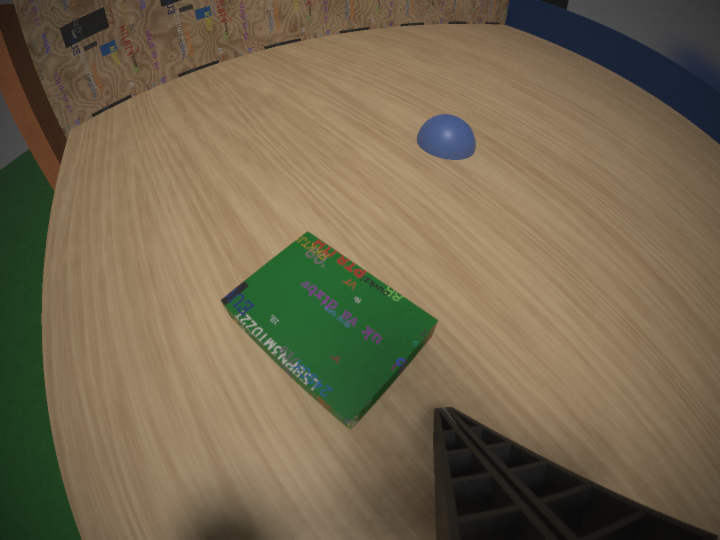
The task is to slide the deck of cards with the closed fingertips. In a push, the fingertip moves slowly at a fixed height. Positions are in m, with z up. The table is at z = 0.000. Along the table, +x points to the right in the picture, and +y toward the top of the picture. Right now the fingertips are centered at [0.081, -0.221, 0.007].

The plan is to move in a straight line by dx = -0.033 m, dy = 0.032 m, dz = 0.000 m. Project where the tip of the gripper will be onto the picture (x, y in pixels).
[366, 359]

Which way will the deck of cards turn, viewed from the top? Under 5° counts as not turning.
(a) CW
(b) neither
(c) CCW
b

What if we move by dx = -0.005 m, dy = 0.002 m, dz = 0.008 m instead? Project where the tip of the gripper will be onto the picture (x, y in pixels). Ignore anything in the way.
[433, 418]
